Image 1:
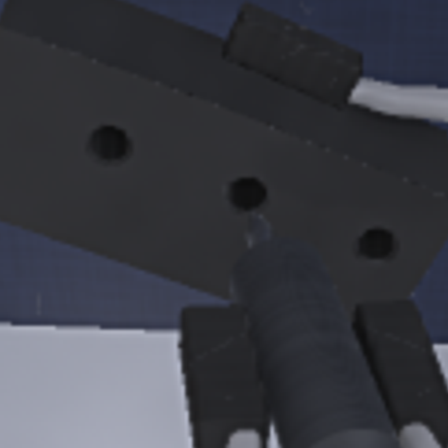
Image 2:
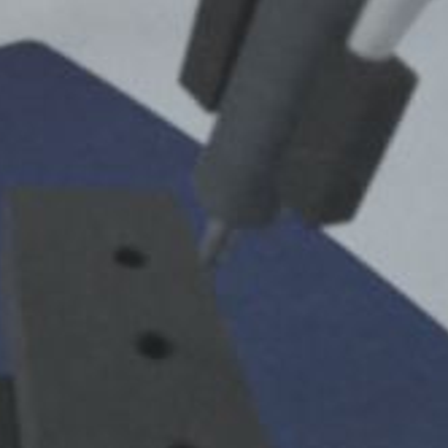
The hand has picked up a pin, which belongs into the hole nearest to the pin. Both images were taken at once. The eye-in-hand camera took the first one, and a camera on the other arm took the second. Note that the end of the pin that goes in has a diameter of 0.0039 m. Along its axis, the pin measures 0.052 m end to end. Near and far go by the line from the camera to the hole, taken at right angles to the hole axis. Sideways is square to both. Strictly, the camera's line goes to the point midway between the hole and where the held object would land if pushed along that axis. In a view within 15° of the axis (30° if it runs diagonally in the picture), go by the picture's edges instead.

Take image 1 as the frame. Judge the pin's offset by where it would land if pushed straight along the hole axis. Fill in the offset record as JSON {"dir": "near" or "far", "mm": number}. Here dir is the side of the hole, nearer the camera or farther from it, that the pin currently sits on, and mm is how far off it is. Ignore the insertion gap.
{"dir": "near", "mm": 5.1}
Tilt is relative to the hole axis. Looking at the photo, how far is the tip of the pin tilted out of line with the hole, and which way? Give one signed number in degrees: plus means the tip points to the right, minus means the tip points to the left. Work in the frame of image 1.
-12°
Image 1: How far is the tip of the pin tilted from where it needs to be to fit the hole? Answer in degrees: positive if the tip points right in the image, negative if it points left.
-12°
